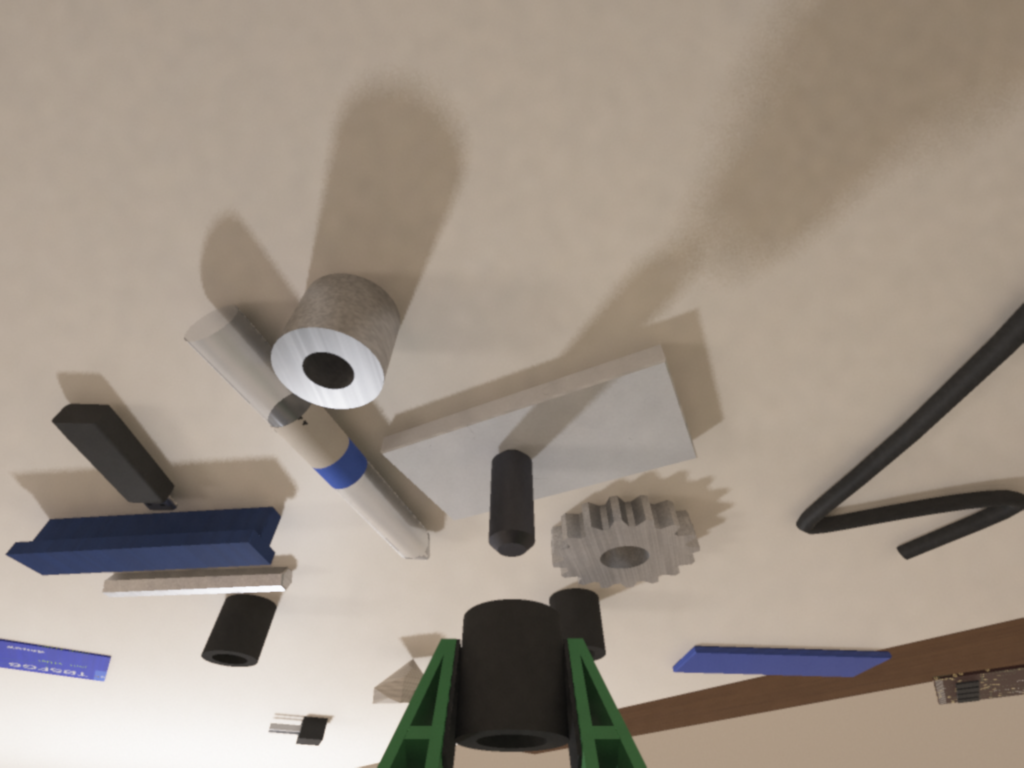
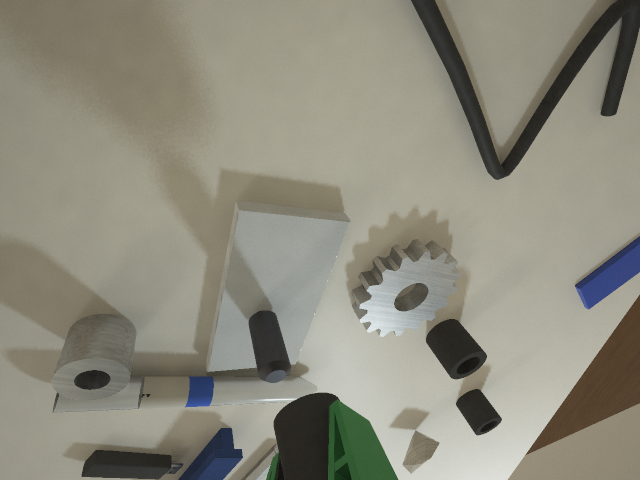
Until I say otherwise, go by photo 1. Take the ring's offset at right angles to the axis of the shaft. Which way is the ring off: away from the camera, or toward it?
away

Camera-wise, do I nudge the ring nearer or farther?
nearer

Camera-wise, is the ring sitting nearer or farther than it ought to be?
farther
